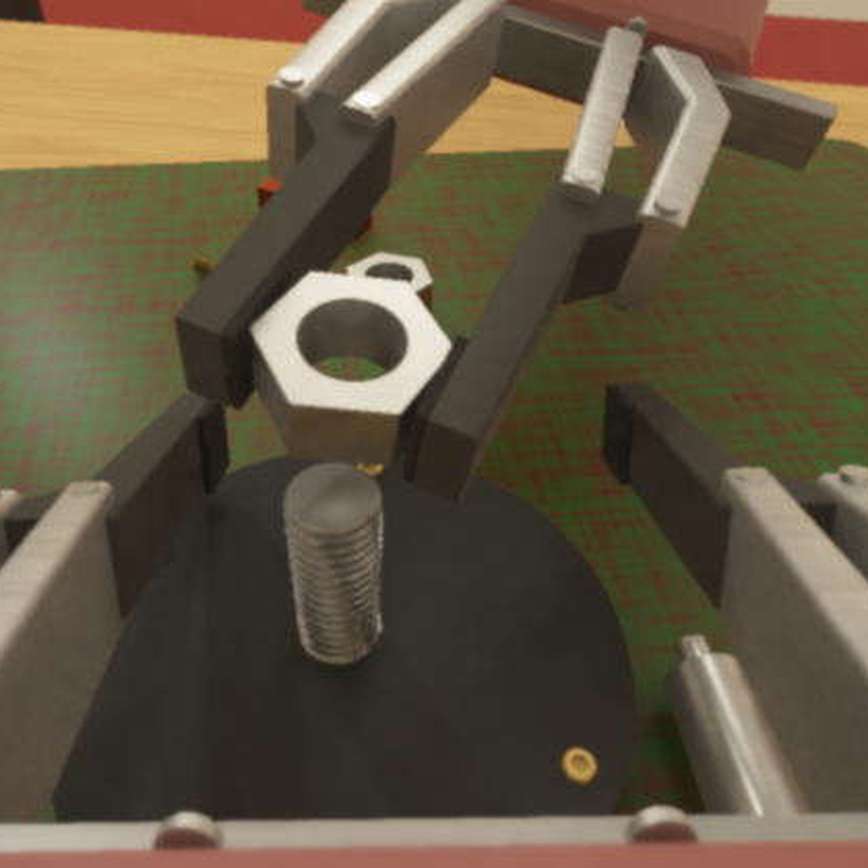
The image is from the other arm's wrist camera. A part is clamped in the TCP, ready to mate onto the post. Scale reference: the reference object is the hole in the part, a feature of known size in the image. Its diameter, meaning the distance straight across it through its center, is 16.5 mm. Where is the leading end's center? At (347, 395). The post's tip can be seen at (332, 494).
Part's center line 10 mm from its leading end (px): (351, 354)
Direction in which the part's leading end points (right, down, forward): [-0.10, 0.60, 0.80]
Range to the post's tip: 12.6 cm

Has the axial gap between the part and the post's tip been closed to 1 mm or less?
No
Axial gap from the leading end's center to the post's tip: 12.8 mm
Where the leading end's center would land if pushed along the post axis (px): (349, 453)
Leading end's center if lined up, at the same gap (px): (328, 436)

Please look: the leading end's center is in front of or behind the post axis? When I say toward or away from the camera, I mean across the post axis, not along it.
Behind

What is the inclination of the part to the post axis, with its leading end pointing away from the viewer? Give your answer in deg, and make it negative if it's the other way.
+12
